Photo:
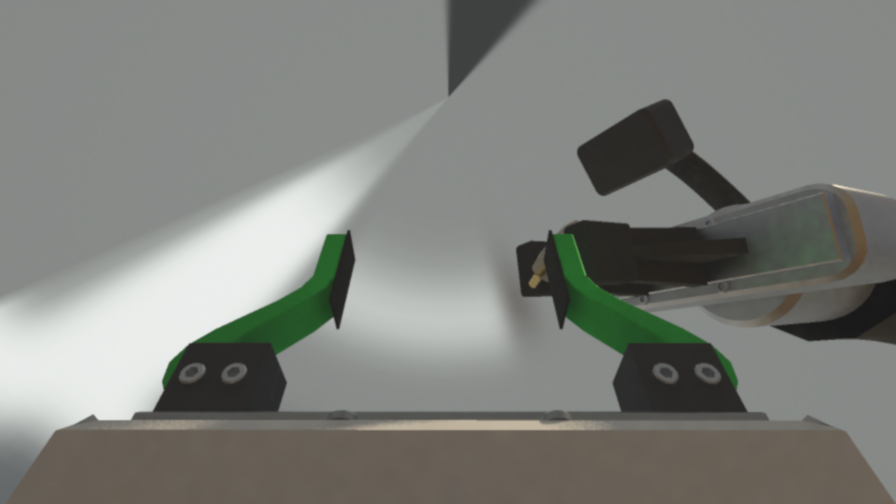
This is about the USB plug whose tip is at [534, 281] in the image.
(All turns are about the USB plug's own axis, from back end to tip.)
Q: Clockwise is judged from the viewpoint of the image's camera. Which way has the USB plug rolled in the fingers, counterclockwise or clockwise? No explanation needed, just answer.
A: Counterclockwise

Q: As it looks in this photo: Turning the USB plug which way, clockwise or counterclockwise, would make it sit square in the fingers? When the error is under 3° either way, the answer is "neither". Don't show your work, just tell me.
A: Clockwise

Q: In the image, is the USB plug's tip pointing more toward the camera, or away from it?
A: Toward
